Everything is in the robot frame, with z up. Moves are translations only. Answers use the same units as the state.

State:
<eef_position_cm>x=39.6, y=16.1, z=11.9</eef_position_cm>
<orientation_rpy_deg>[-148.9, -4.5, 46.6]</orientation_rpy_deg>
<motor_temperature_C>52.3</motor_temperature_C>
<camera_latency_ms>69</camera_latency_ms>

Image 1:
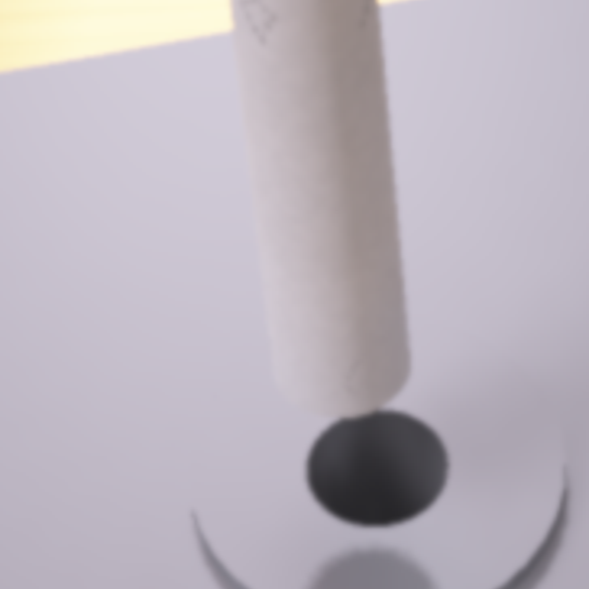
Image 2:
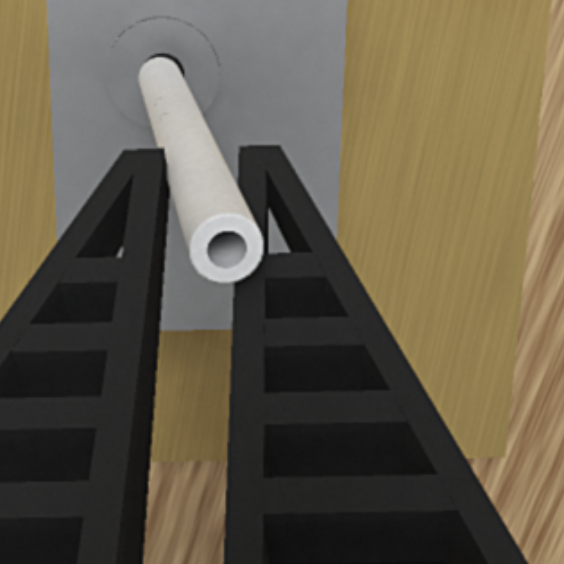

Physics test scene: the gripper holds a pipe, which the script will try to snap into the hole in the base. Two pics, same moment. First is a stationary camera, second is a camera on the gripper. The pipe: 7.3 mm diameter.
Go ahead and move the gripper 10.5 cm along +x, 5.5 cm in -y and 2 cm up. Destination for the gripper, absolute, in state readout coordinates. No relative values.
x=50.1, y=10.6, z=13.9

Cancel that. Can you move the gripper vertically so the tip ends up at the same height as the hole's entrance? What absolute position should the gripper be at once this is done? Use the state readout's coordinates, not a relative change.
x=39.6, y=16.1, z=10.9

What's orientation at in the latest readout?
[-148.9, -4.5, 46.6]
